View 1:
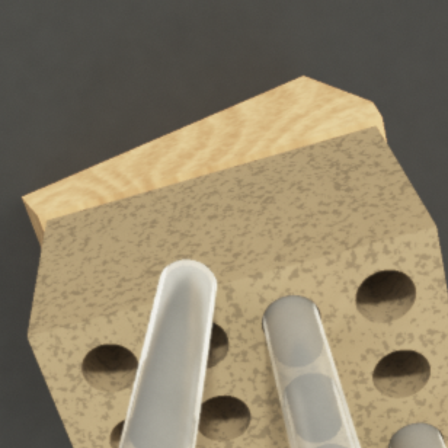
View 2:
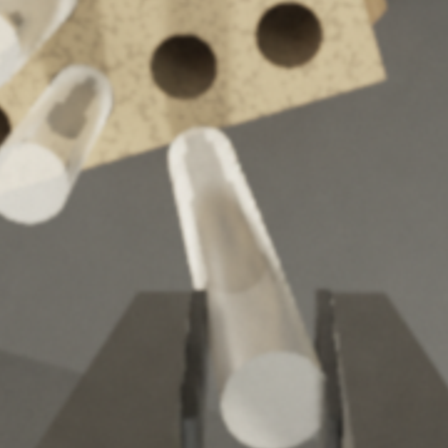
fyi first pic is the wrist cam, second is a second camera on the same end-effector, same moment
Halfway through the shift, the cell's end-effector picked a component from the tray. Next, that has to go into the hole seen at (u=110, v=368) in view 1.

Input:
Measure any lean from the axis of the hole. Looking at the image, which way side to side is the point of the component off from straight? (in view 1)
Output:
Right
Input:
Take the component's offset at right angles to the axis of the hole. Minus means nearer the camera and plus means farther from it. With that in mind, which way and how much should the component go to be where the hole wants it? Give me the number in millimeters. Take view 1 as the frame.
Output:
+20.9 mm
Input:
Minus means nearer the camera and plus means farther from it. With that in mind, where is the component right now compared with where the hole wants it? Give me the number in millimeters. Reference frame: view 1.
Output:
-20.9 mm
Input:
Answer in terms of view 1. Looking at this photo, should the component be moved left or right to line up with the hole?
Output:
It should be moved left.
